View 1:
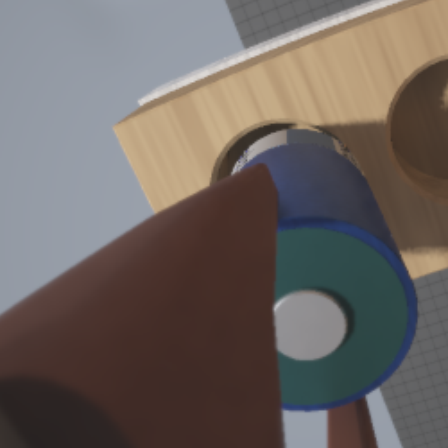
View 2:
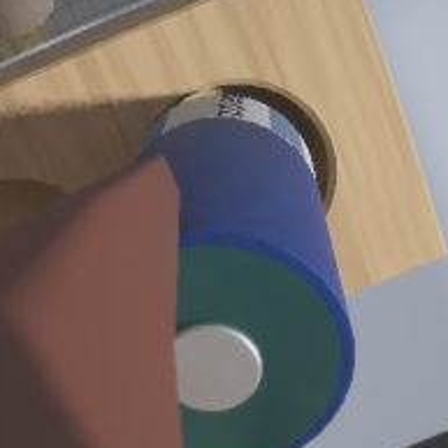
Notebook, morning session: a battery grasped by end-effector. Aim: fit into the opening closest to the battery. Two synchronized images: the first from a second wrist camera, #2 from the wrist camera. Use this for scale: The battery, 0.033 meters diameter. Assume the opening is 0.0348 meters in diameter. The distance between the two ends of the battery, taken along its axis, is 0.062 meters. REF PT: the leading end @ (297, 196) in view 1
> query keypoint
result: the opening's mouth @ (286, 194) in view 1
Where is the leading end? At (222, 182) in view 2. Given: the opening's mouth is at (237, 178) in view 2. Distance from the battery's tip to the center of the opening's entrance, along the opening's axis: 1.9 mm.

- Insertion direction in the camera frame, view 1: [0.07, -0.41, 0.91]
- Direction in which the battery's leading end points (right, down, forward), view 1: [-0.03, -0.36, 0.93]
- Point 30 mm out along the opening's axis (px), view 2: (256, 234)
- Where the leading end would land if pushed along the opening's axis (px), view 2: (222, 179)
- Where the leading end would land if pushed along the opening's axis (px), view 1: (298, 194)
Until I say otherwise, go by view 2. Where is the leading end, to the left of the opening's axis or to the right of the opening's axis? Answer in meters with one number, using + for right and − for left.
-0.0027
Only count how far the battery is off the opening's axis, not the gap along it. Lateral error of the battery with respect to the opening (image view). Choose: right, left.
Left
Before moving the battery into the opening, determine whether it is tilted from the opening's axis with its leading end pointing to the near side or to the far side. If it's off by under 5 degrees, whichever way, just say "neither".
neither
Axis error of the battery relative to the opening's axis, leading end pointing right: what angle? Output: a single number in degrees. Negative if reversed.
7
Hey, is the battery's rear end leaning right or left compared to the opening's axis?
Left
